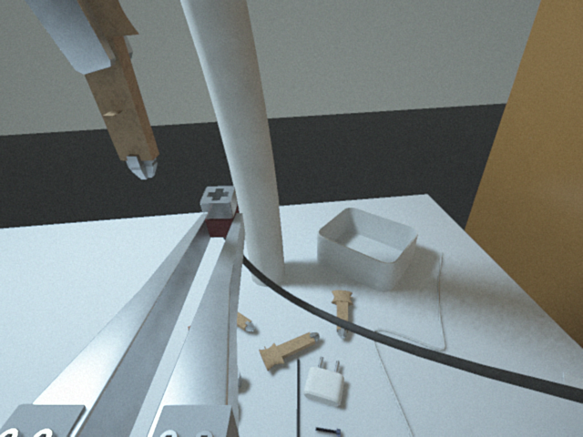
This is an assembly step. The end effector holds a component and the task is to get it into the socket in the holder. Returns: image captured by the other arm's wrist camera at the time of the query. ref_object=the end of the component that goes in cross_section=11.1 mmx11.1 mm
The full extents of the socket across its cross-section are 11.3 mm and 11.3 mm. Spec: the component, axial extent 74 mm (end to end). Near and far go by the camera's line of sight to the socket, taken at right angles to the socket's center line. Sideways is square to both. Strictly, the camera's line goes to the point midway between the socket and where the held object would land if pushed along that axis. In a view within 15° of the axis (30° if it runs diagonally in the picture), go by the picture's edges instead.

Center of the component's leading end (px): [147, 175]
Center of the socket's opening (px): [218, 194]
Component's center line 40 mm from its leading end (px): [112, 80]
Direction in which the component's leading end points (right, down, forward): [0.03, 0.79, 0.61]
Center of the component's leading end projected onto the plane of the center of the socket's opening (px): [162, 214]
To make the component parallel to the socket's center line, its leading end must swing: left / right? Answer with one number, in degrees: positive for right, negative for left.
1
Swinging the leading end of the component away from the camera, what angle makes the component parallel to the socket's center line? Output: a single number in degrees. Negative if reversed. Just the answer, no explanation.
1
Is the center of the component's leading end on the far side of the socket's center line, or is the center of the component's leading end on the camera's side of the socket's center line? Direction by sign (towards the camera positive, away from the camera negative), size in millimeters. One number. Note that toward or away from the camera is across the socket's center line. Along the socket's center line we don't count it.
5.1
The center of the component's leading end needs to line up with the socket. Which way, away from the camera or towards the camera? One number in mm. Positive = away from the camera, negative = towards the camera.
5.1
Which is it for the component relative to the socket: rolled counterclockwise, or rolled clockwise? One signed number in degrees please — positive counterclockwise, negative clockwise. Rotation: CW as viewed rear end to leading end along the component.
-4
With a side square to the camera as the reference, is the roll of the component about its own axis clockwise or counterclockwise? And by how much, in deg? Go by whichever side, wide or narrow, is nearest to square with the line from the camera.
Clockwise, 34 deg
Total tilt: 1 deg
